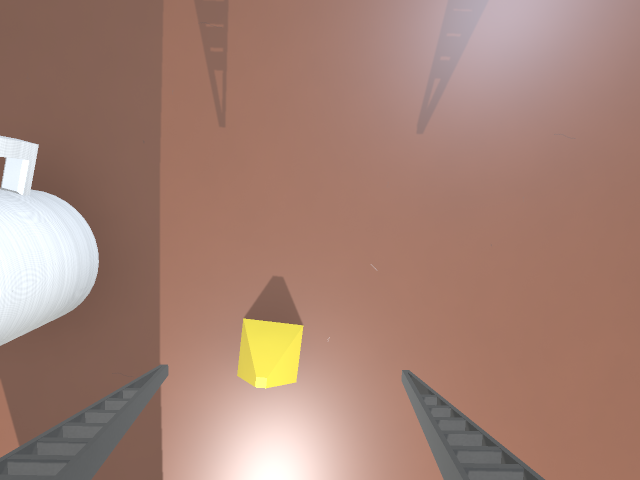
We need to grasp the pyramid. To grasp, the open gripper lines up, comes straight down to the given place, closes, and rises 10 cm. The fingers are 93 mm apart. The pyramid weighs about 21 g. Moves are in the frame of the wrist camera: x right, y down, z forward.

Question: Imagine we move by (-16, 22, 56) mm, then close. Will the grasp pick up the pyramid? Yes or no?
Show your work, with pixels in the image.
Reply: Open fingertips: (178, 375) and (350, 379)
Their height above the table: 35 mm
Way in: clear.
The fingers overlap it by 7 mm from their tips.
Width at the pads: 11 mm
Once gripped, the pads press on it about 20° from head-on.
Weight: about 21 g
Center of mass: (267, 358), 1 mm horizontally from the middle of where it's gripped
The pads can hold that.
Answer: Yes

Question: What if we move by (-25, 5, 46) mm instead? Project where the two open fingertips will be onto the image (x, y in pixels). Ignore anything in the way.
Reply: (154, 349) and (335, 353)

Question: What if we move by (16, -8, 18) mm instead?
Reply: (221, 338) and (429, 343)

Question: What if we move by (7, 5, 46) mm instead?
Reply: (216, 349) and (396, 353)

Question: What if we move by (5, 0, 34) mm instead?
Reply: (206, 346) and (397, 351)
